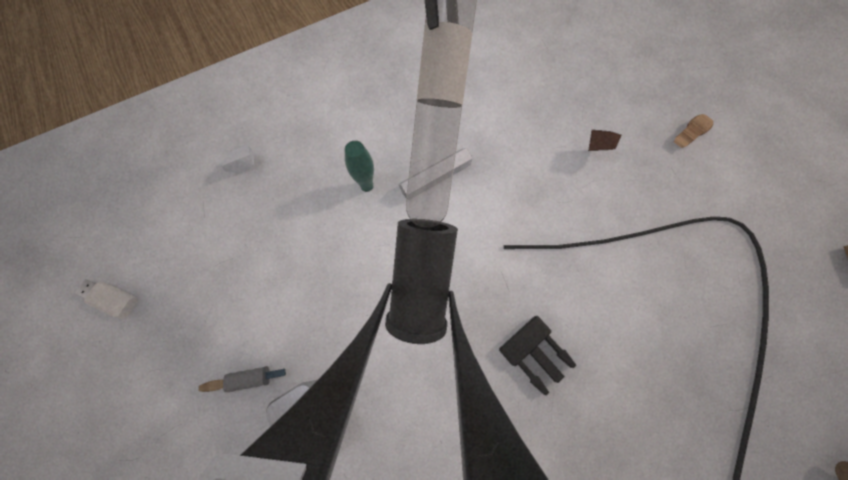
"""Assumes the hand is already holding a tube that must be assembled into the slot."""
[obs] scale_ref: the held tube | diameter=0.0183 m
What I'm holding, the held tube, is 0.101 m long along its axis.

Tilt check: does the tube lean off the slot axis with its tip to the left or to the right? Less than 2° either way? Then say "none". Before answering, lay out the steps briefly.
Tip at (424, 226)
50 mm back along its center line: (439, 104)
If it were straight, that would be at (438, 104)
The difference has a component of 1.0 px to the right
At about 2.52 px/mm, that's 1.0 / 2.52 = 0.4 mm
Its rear end leans asin(0.4 / 50) = 0° that way
Answer: none
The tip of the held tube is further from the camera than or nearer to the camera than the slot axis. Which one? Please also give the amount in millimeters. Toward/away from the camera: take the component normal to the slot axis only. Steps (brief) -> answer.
Tip at (424, 226), slot at (427, 225)
Gap along the axis ≈ 0.2 mm
Pushed straight in, it lands at (424, 227)
Its miss has a component of 1.9 px nearer to the camera
Scale that way ≈ 0.49 px/mm
Offset = 1.9 / 0.49 = 3.9 mm
Answer: nearer, 3.9 mm
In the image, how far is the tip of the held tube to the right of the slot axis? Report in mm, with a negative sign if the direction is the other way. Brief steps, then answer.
Tip at (424, 226), slot at (427, 225)
Gap along the axis ≈ 0.2 mm
Pushed straight in, it lands at (424, 227)
Its miss has a component of 3.2 px to the left
Scale that way ≈ 2.26 px/mm
Offset = 3.2 / 2.26 = 1.4 mm
Answer: -1.4
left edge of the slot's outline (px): (406, 223)
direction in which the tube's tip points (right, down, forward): [-0.12, 0.96, 0.25]
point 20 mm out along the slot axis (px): (433, 180)
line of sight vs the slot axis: 78°
